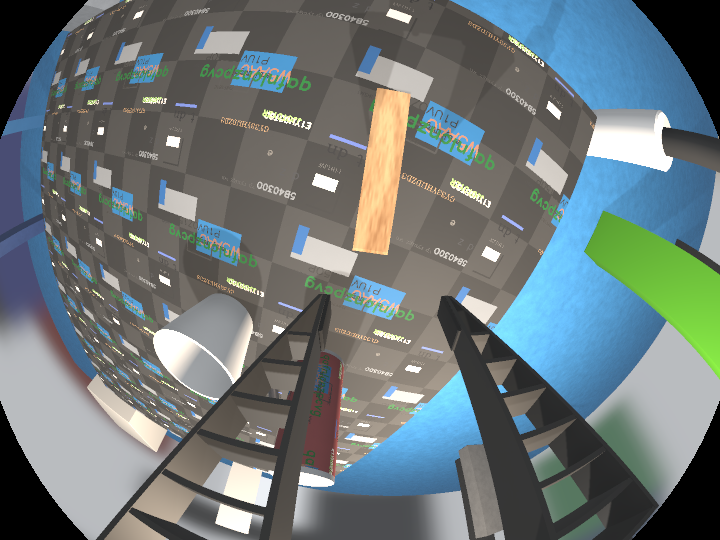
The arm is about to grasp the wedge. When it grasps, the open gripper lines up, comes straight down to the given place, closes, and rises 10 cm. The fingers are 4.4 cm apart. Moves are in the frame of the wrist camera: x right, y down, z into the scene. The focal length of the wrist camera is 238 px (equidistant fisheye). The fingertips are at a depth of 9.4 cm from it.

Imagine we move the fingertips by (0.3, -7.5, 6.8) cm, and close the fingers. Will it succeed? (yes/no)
yes

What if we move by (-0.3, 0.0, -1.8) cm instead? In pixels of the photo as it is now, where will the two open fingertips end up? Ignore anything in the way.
(316, 312) and (447, 313)

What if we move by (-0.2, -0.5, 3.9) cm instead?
(335, 286) and (413, 287)

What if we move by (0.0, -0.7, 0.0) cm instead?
(330, 287) and (439, 289)

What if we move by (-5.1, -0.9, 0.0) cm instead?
(220, 280) and (313, 284)
